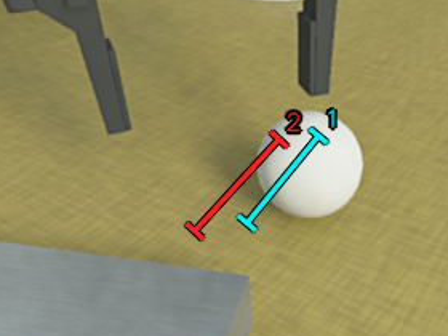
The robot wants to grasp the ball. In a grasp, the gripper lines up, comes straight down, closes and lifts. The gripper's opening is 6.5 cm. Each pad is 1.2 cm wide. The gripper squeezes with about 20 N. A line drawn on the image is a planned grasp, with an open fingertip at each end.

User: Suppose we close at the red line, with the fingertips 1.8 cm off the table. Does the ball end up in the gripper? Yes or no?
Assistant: No
